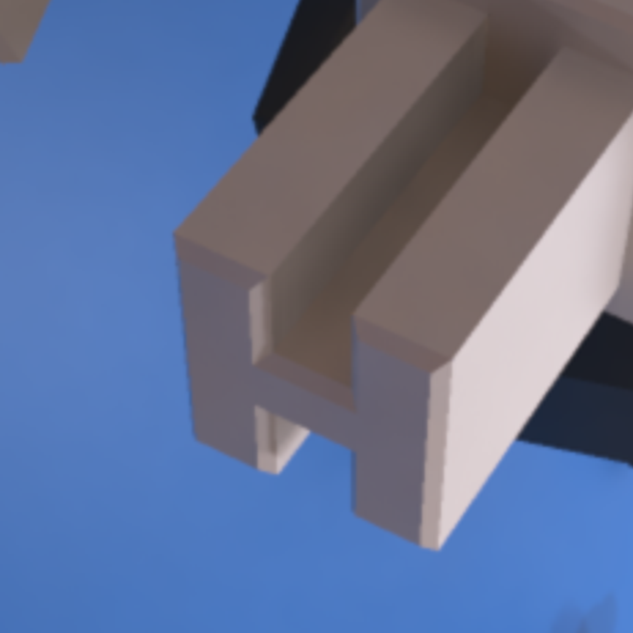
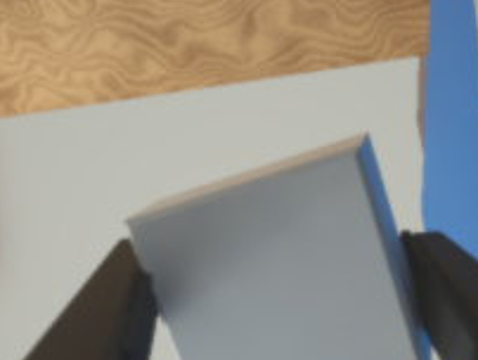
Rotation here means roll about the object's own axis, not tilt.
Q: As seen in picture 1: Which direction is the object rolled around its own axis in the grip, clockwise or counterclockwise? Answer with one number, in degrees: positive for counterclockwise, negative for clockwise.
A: -19
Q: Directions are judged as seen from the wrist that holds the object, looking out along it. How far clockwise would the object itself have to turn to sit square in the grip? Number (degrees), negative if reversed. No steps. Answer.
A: 19
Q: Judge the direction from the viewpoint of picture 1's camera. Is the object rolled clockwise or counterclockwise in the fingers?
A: clockwise
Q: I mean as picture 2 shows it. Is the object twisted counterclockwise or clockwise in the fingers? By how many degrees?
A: 19° counterclockwise
